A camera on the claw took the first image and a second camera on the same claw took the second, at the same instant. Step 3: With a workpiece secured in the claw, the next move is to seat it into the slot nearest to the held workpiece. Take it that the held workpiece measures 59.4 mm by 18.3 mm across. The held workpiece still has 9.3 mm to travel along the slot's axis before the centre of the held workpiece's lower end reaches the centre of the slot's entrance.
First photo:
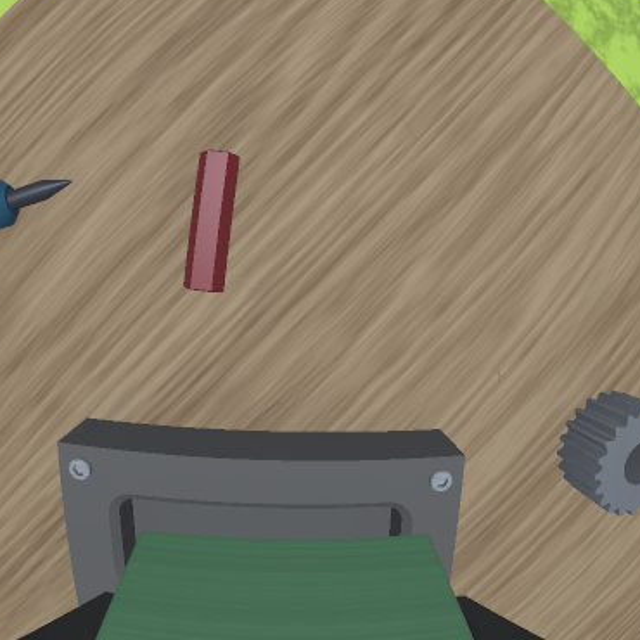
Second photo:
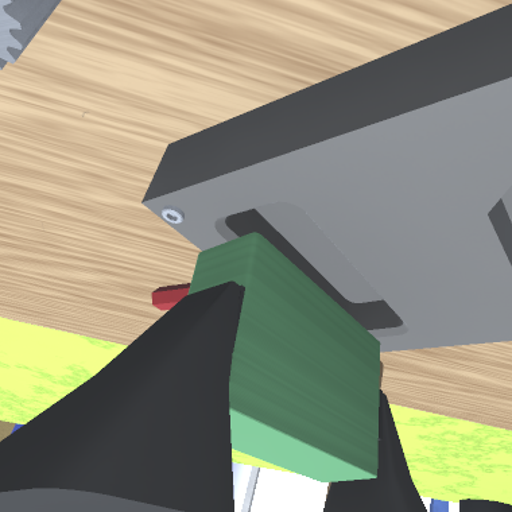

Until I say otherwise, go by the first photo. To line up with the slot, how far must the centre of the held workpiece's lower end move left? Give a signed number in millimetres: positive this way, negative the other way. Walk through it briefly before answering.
Leading end at [285, 571], slot at [259, 554]
Gap along the axis ≈ 9.3 mm
Pushed straight in, it lands at [284, 549]
Its miss has a component of 24.9 px right
Scale that way ≈ 4.5 px/mm
Offset = 24.9 / 4.5 = 5.5 mm
=> 5.5
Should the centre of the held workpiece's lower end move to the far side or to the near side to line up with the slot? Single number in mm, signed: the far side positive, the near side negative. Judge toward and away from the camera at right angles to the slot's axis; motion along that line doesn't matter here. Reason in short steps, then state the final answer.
The first photo: leading end at [285, 571], slot at [259, 554]
The second photo: leading end at [301, 304], slot at [323, 285]
Let g be the gap along the axis, d the offset away from the first photo's camera, and s the offset to the right in the first photo
s ≈ 5.5 mm
In the first photo it looks 3.3 mm out along the axis: 0.53 g + 0.85 d - 0.04 s = 3.3
In the second photo it looks 6.3 mm out along the axis: 0.86 g - 0.31 d - 0.39 s = 6.3
Solving: g = 9.2 mm, d = -1.6 mm
=> 1.6
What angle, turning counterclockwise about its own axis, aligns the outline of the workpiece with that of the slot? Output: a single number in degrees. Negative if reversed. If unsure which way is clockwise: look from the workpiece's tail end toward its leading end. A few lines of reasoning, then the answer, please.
Across its leading end, its midline runs from [144, 562] to [426, 565]
Matched to the slot, that would run from [144, 561] to [425, 566]
So it's rolled about 1° counterclockwise
=> -1
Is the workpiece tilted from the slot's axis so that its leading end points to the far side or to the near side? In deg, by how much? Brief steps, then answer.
If it were straight, the workpiece would be seen about 34° from end-on
It's seen about 40° from end-on
Its tail end leans 40 - 34 = 6° to the far side, so its leading end points to the near side
=> near side, 6 degrees
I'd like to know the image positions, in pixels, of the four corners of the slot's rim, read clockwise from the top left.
[115, 500], [405, 509], [397, 590], [124, 582]
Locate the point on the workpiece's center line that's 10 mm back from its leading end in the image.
[285, 602]
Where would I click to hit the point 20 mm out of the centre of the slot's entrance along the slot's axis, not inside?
[256, 606]
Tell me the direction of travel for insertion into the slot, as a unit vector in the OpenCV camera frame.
[-0.07, 0.07, 1.00]
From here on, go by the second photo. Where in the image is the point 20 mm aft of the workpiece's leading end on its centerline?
[293, 372]
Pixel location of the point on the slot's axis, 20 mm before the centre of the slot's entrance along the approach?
[310, 348]
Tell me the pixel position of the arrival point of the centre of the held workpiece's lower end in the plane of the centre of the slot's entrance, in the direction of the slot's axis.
[308, 275]
